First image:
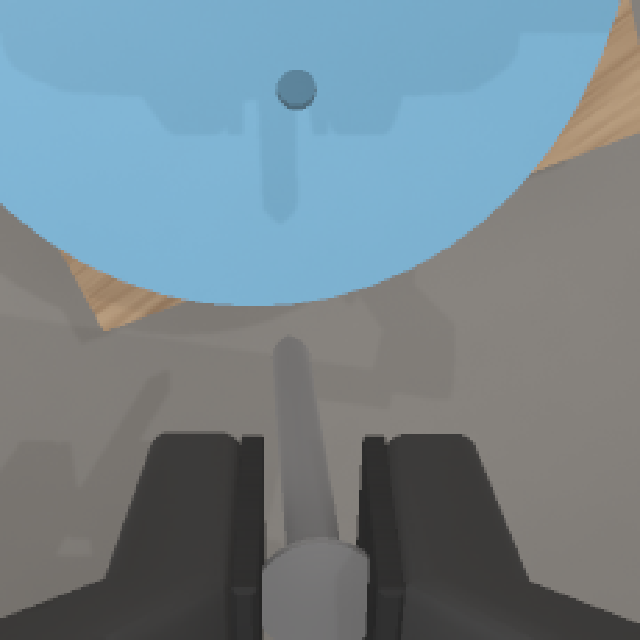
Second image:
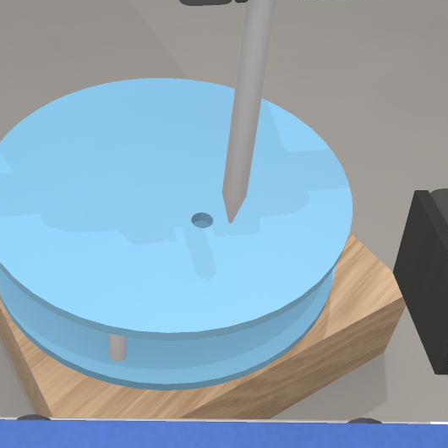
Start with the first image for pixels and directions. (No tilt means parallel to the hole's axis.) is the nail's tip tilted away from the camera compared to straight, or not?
yes

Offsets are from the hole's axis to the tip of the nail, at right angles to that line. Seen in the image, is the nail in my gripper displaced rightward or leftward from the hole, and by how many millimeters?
Leftward, 2 mm

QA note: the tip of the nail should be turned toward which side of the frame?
Right

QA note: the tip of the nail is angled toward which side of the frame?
Left

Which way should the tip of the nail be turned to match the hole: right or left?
Right

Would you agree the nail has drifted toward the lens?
No
